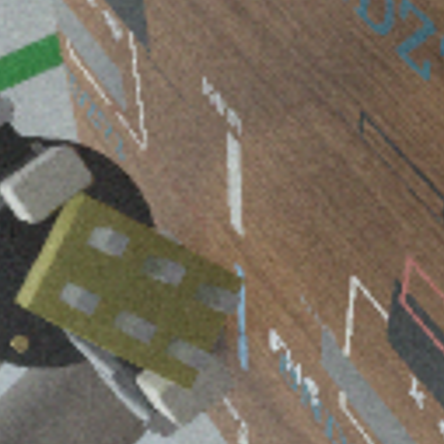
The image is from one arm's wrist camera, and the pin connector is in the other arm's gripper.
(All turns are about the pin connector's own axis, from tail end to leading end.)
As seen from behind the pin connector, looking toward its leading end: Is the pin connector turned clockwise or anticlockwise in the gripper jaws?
clockwise
